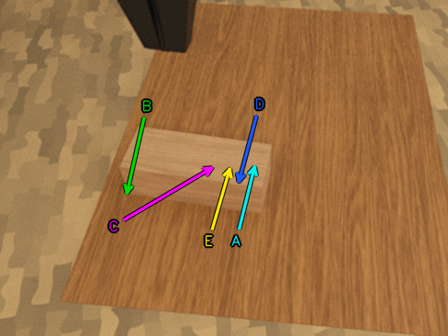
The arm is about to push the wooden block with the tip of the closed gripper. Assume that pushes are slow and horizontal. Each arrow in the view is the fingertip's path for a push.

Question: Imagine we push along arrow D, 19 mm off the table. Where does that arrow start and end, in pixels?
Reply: From (256, 116) to (238, 181)

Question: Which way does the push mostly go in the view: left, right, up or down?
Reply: down

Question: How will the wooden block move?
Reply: It slides, and turns clockwise by about 30° (seen from above).
